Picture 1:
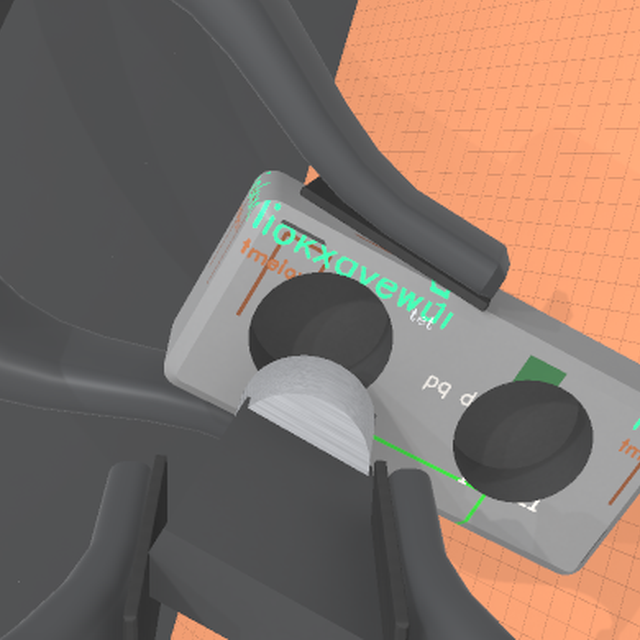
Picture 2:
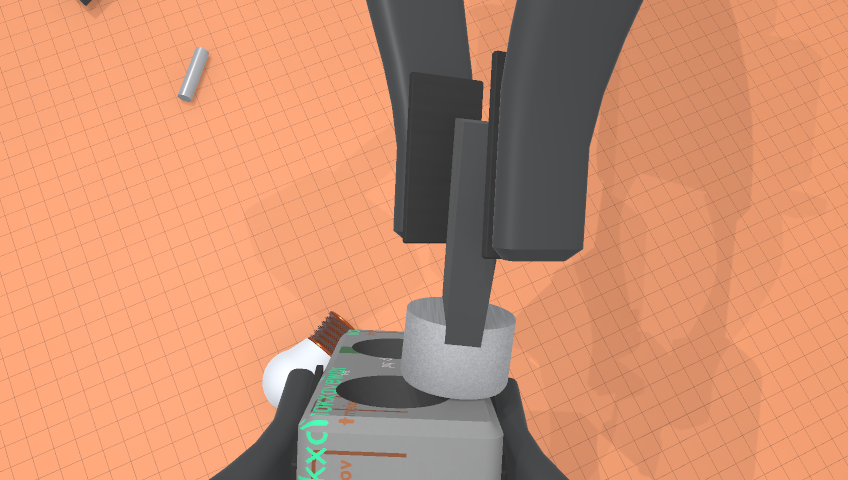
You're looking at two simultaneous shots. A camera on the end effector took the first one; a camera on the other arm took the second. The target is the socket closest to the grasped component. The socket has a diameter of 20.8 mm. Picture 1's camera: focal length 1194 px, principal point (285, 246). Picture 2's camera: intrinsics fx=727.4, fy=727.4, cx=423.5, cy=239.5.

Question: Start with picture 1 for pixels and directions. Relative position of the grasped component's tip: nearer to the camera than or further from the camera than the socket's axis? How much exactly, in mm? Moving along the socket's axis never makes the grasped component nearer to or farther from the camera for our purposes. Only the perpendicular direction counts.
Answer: further, 11.2 mm

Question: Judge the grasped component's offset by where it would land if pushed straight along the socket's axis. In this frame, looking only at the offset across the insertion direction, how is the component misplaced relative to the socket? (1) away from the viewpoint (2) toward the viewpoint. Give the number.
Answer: 1

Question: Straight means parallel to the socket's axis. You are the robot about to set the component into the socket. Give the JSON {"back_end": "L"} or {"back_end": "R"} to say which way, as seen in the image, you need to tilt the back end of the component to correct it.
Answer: {"back_end": "R"}

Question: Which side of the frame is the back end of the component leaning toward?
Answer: Left

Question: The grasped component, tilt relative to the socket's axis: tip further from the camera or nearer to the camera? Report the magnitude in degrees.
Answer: further, 1°

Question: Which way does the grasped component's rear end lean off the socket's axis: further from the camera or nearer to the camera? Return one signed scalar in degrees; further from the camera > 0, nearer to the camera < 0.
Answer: -1

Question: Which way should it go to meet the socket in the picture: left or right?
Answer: Right

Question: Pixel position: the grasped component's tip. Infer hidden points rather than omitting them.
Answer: (307, 414)

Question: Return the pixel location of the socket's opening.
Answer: (320, 339)

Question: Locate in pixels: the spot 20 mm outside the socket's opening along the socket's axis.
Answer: (324, 406)

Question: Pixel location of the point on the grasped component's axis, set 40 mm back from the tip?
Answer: (267, 580)

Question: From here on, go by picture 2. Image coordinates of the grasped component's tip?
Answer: (453, 378)

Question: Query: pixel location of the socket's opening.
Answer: (394, 390)

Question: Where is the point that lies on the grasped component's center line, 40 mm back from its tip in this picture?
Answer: (479, 162)

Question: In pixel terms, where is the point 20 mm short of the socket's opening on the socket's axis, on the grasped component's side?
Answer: (399, 279)

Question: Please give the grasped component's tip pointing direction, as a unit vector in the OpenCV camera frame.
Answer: [-0.11, 0.98, 0.18]

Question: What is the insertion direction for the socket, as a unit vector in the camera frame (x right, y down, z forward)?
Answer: [-0.05, 1.00, 0.07]

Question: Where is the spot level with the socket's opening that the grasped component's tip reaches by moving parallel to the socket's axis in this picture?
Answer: (452, 387)

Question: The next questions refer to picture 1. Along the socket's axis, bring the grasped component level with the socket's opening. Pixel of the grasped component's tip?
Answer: (307, 408)
